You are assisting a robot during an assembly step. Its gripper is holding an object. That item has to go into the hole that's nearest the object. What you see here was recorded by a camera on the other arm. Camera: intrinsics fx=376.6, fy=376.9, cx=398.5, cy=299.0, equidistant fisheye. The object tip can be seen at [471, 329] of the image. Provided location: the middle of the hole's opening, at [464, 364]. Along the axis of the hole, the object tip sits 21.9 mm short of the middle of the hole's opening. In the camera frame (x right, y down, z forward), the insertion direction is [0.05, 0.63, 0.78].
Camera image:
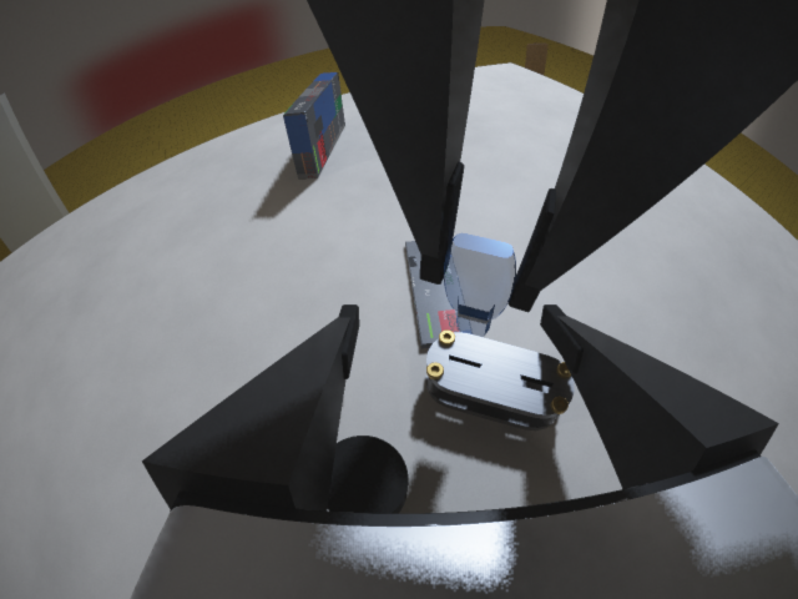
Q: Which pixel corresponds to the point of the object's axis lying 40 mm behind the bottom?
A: [481, 255]
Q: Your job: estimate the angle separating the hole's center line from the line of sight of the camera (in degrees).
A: 29.5°
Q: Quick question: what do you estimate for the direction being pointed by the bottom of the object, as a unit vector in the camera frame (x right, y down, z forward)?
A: [0.09, 0.55, 0.83]
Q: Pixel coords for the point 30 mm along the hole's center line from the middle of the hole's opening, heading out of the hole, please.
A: [472, 320]
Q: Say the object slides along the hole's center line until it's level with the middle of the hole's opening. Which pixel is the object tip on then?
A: [465, 360]
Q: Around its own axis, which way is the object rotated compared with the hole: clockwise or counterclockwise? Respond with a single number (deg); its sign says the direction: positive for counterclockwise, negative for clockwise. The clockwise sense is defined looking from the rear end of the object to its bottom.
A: -0.1
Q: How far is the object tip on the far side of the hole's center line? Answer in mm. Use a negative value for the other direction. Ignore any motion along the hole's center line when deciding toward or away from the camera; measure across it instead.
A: 1.9
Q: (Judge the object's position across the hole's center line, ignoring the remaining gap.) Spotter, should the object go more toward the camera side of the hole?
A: Yes
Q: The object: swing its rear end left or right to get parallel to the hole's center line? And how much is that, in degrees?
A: Right, 1.1°
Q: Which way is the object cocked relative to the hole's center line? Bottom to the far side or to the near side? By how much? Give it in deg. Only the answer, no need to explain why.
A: Far side, 5.8°
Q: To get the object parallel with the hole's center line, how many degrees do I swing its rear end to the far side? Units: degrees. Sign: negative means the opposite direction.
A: 5.8
